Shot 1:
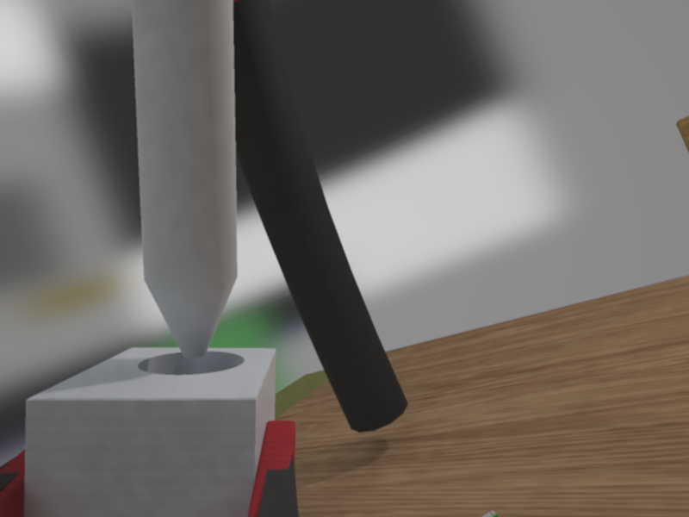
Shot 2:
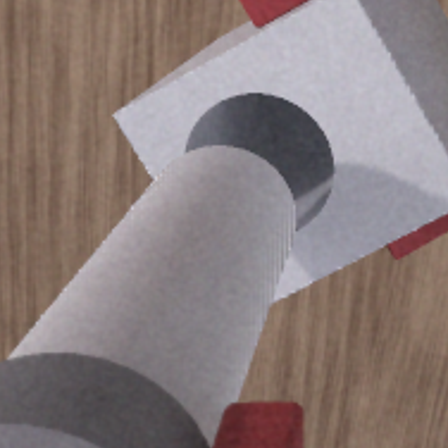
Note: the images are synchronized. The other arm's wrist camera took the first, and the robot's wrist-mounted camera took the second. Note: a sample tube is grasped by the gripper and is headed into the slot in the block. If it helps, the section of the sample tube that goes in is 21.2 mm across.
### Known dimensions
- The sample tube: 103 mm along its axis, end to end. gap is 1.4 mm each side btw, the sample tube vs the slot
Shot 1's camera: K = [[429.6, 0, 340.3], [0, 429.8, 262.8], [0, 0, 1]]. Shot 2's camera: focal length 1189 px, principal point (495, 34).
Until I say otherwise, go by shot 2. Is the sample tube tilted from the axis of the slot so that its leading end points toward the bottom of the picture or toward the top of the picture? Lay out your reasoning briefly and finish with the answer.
Leading end at (242, 180)
50 mm back along its center line: (173, 302)
If it were straight, that would be at (129, 318)
The difference has a component of 15.7 px toward the top of the picture
At about 8.13 px/mm, that's 15.7 / 8.13 = 1.9 mm
Its rear end leans asin(1.9 / 50) = 2° that way, so its leading end points toward the bottom of the picture
=> Down

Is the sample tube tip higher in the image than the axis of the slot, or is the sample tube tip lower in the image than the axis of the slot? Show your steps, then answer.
Leading end at (242, 180), slot at (259, 166)
Gap along the axis ≈ 1.1 mm
Pushed straight in, it lands at (243, 178)
Its miss has a component of 11.9 px toward the bottom of the picture
Scale that way ≈ 6.1 px/mm
Offset = 11.9 / 6.1 = 2.0 mm
=> Lower

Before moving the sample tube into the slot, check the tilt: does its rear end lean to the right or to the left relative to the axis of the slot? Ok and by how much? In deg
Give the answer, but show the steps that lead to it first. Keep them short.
Leading end at (242, 180)
50 mm back along its center line: (173, 302)
If it were straight, that would be at (129, 318)
The difference has a component of 44.4 px to the right
At about 8.55 px/mm, that's 44.4 / 8.55 = 5.2 mm
Its rear end leans asin(5.2 / 50) = 6° that way, so its leading end points to the left
=> Right, 6°
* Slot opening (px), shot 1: (193, 361)
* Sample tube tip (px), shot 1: (194, 354)
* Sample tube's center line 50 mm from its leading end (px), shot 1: (188, 144)
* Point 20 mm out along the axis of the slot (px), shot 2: (223, 210)
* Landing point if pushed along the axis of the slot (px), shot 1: (194, 358)

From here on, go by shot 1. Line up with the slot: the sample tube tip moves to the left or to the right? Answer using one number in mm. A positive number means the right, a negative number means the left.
-0.3
